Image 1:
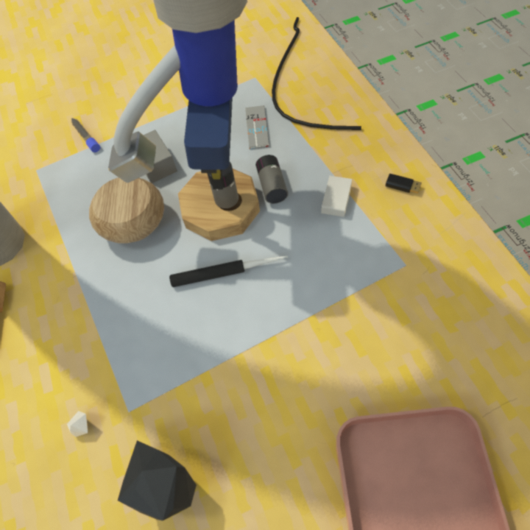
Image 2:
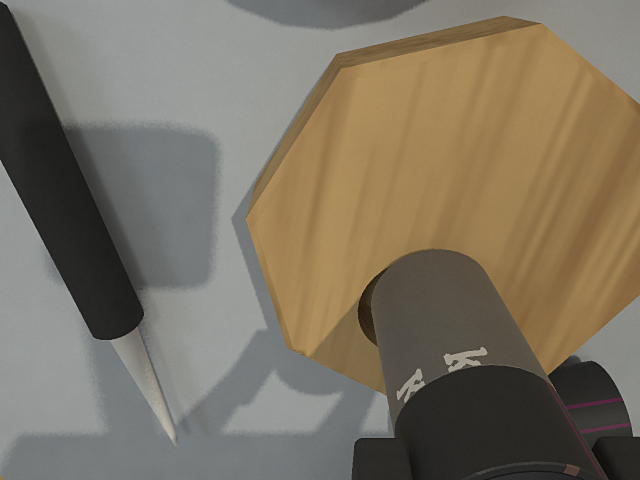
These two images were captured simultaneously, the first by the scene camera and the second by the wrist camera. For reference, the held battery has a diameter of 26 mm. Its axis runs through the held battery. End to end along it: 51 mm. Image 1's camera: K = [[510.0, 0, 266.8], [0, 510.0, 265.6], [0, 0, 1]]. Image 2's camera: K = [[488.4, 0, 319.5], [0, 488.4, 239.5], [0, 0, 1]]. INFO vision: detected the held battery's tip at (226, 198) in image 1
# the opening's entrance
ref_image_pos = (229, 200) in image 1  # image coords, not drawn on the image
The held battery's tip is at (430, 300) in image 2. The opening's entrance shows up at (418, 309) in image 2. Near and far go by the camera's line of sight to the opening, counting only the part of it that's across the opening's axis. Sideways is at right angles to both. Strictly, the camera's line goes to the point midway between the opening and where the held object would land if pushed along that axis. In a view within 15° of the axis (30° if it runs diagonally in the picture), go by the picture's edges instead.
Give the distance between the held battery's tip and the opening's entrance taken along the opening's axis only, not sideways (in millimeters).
1.1 mm

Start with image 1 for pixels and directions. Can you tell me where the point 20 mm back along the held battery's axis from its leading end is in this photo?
(223, 187)

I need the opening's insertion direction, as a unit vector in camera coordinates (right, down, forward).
[0.08, 0.50, 0.86]

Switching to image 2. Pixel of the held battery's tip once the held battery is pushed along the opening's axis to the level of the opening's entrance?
(429, 297)

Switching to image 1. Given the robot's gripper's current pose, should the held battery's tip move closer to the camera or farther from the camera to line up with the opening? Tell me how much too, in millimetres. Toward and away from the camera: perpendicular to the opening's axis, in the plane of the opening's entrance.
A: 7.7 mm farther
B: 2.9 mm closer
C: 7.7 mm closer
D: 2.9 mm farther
B

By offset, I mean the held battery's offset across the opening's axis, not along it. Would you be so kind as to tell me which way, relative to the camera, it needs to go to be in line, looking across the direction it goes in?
Toward the camera

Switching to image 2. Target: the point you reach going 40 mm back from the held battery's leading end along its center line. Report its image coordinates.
(490, 463)

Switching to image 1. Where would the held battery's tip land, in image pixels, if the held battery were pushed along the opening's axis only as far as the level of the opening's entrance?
(226, 199)

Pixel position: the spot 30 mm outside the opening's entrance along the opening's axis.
(225, 182)

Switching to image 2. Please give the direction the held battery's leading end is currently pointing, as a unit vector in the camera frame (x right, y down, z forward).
[-0.02, -0.48, 0.88]

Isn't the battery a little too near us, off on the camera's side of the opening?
Yes

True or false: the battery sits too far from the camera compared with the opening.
False
